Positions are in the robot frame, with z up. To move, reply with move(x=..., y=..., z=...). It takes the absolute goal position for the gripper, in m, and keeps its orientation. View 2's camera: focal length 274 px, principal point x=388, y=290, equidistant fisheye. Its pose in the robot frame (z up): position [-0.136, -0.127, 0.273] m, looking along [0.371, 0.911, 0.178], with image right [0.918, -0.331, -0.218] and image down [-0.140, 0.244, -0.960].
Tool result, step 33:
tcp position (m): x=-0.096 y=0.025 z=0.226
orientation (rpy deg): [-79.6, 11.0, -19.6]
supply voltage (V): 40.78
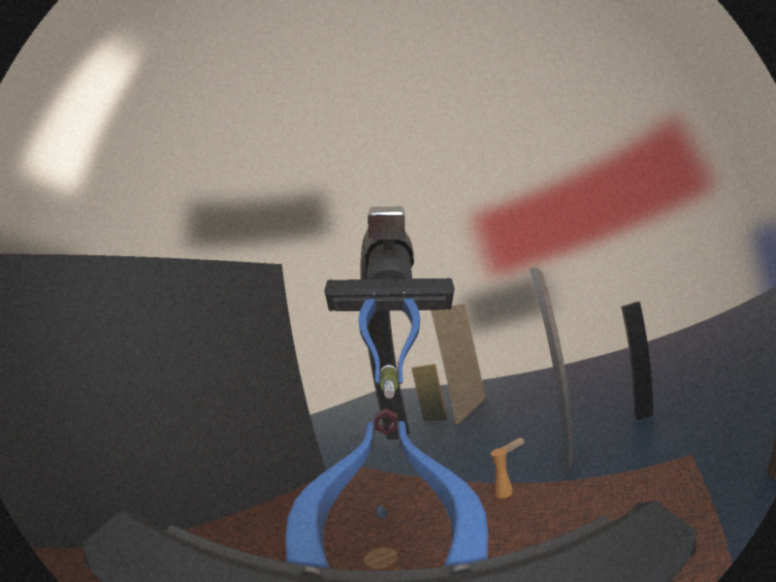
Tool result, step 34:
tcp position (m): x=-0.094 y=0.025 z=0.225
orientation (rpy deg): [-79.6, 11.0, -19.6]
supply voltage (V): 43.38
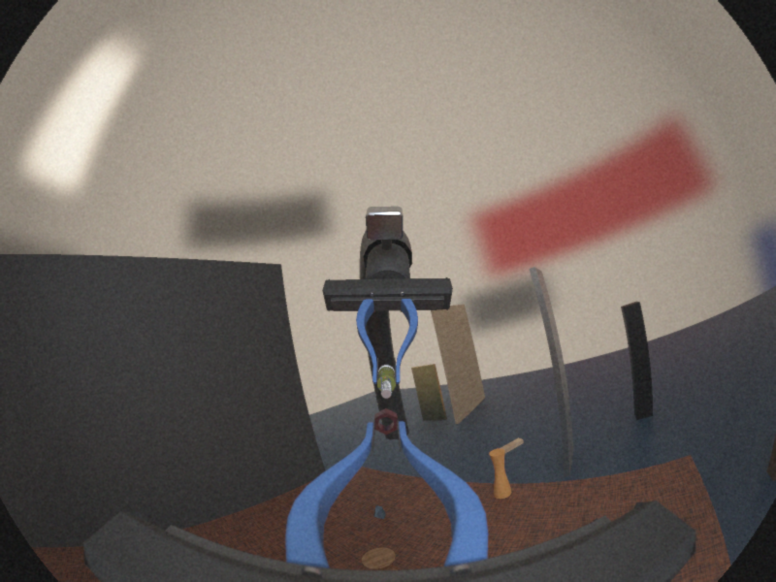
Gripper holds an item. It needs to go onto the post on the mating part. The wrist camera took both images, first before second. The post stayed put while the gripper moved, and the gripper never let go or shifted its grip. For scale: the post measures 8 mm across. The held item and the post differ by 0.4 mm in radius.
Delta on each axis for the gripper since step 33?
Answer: x=0.002 y=0.000 z=-0.001

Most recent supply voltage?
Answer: 43.38 V
